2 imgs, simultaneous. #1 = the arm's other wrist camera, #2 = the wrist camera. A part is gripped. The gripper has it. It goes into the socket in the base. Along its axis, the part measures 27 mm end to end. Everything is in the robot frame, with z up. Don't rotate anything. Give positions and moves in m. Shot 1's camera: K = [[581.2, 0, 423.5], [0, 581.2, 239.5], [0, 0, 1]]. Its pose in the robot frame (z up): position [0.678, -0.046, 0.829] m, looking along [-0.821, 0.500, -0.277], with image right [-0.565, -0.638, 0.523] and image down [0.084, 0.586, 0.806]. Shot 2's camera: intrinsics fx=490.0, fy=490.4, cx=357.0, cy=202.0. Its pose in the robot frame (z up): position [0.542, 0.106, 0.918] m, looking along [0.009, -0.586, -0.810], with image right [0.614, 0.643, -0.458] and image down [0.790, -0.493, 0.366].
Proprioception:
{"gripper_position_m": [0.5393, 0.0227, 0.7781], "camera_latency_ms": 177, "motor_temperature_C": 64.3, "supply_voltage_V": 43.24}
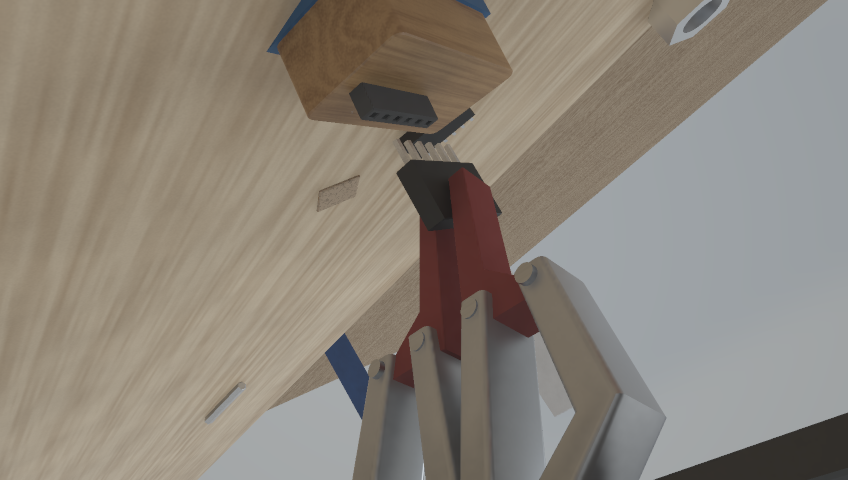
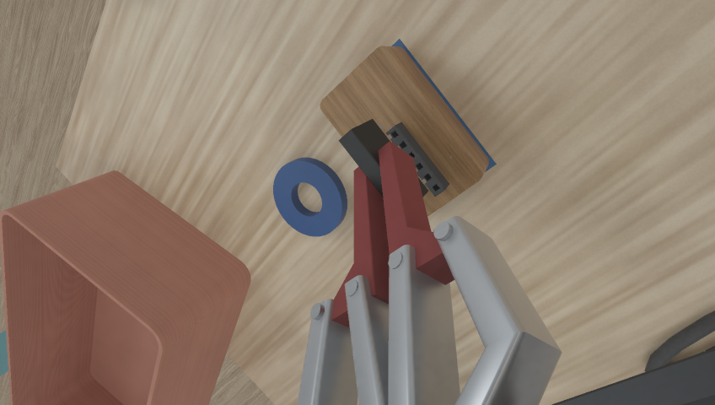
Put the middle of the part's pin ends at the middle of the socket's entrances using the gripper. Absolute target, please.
[0.5444, 0.0213, 0.7711]
